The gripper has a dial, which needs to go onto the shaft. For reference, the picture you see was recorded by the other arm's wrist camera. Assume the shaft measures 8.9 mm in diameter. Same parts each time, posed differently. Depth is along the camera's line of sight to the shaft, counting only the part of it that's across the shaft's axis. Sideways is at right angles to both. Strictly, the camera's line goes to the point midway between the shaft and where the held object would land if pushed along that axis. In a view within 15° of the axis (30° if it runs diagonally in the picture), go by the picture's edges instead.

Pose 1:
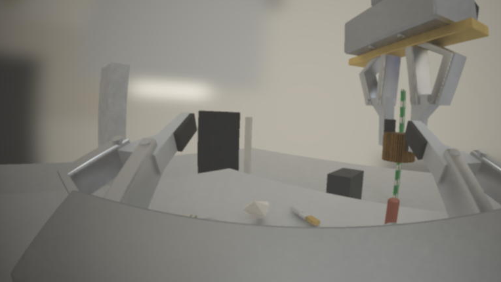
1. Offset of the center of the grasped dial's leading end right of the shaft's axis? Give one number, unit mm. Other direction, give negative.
0.0
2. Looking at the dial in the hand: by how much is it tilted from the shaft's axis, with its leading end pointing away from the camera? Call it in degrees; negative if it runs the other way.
0.0
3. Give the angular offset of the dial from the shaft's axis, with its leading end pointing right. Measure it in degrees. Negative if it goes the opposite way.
0.0
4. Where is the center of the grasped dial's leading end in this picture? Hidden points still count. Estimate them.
x=398, y=159
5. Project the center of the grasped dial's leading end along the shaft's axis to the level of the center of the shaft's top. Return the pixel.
x=393, y=199

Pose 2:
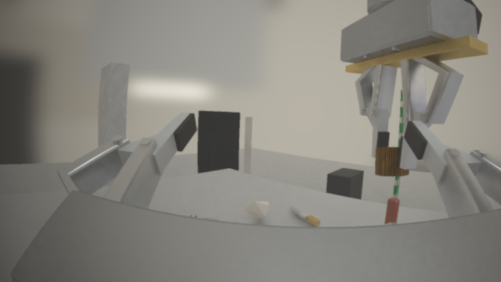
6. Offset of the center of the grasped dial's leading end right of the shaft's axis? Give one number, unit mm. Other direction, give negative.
-3.4
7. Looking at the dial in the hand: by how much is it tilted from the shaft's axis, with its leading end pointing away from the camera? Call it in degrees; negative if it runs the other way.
-5.5
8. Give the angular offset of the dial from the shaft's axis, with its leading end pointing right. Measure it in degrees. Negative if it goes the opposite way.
4.3
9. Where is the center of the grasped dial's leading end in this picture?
x=391, y=174
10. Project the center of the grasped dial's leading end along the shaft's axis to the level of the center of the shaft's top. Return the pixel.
x=388, y=200

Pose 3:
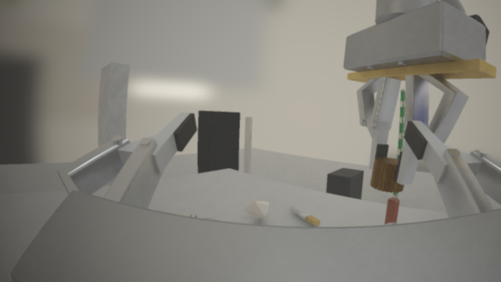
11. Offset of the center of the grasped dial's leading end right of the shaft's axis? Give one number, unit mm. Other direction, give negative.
-6.2
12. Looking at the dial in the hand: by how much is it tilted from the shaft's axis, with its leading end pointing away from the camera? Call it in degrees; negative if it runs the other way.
0.9
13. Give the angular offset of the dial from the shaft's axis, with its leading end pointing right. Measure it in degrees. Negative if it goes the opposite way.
-4.8
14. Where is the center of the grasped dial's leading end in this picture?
x=386, y=187
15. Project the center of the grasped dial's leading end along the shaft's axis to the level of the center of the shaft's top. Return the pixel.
x=385, y=200

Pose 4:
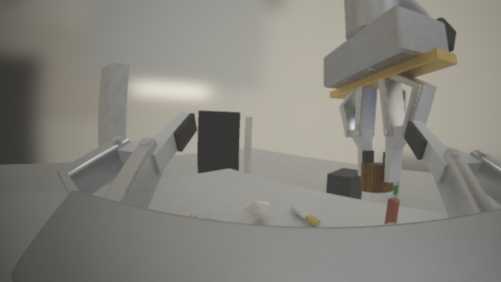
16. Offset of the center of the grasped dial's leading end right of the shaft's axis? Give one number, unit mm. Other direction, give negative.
-13.0
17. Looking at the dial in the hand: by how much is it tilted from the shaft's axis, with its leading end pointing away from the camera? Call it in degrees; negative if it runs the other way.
-5.2
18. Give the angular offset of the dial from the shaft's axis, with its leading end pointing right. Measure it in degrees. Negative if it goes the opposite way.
3.8
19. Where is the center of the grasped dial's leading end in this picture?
x=376, y=189
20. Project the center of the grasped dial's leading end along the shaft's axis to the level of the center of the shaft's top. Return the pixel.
x=375, y=198
